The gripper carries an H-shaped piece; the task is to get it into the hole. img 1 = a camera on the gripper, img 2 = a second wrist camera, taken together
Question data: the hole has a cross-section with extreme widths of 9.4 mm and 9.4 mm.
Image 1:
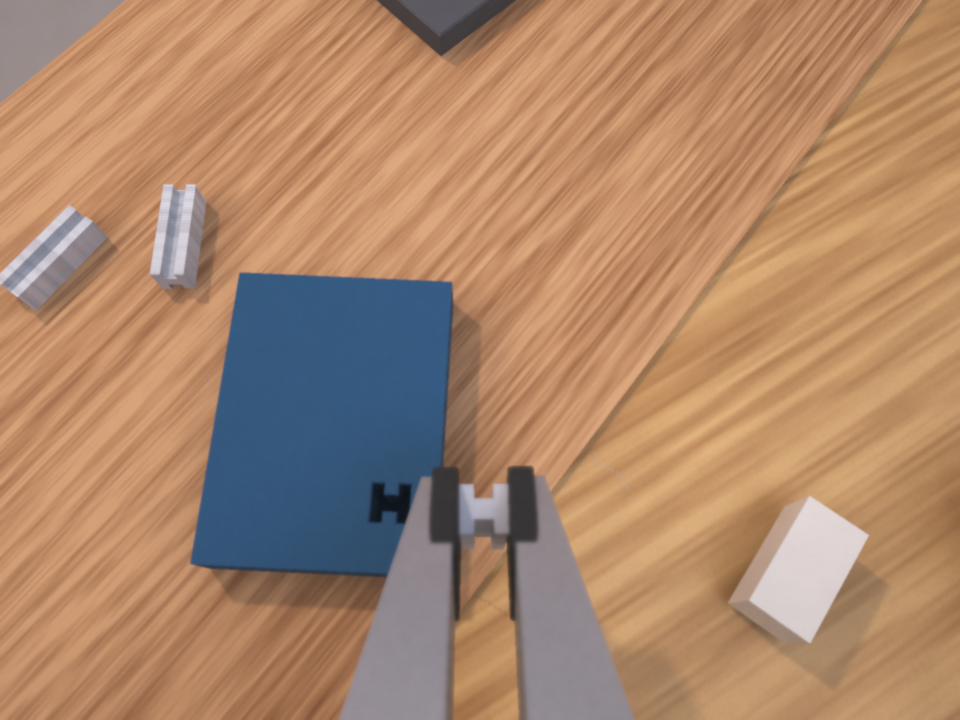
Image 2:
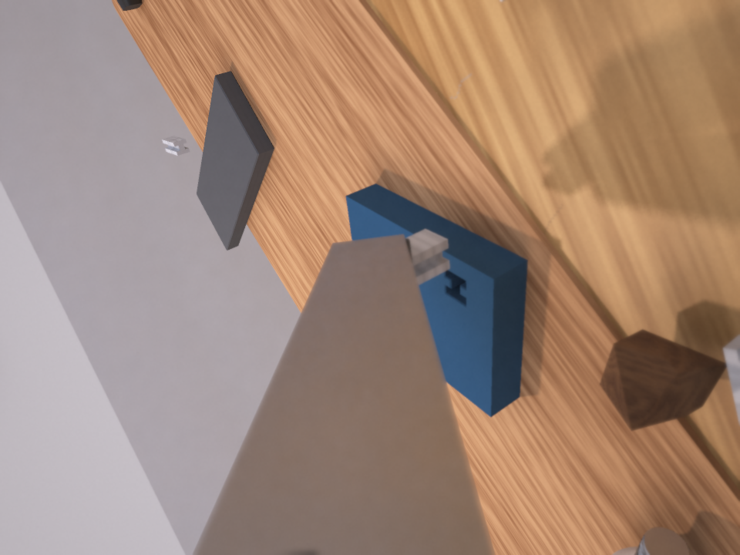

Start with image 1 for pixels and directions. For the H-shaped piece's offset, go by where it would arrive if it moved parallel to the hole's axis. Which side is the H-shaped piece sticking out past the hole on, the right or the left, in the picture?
right
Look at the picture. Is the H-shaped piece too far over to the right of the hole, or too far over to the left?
right
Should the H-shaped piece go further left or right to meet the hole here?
left
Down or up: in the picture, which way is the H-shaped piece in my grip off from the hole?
down
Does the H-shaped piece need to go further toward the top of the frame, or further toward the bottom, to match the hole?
Further toward the top
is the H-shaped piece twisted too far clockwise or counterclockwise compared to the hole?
counterclockwise
